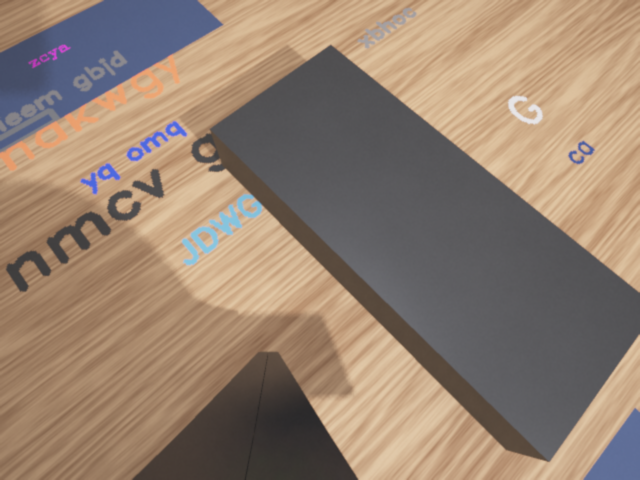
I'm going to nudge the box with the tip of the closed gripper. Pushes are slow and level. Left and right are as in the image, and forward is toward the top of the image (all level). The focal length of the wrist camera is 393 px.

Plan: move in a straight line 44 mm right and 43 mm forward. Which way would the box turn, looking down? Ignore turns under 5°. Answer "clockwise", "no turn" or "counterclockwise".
no turn

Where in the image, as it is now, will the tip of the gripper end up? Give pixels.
(412, 220)

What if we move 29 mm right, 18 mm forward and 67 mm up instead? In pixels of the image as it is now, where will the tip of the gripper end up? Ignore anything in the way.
(437, 185)

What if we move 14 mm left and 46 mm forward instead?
(233, 208)

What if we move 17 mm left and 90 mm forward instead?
(234, 100)
